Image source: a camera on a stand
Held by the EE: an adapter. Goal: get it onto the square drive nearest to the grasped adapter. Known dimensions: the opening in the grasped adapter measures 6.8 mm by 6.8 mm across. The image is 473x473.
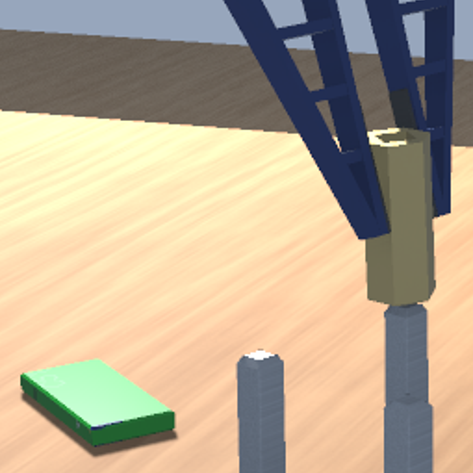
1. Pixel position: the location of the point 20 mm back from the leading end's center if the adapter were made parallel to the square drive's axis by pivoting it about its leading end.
(400,197)
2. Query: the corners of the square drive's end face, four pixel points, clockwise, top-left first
(387,305), (405,299), (424,304), (406,310)
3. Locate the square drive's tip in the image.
(405,304)
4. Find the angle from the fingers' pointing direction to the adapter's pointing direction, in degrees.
17
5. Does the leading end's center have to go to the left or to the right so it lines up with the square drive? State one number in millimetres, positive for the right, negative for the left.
1
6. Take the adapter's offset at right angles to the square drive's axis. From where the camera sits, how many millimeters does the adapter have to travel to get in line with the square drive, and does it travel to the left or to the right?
1 mm, to the right
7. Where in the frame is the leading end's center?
(401,295)
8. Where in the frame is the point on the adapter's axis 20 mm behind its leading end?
(397,198)
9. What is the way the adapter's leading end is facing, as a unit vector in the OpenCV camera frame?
[0.02, 0.98, 0.21]
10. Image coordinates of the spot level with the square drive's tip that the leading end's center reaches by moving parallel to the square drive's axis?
(401,303)
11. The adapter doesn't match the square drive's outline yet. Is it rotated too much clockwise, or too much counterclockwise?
It's rotated too much clockwise.
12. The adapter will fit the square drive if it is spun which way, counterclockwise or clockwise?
counterclockwise
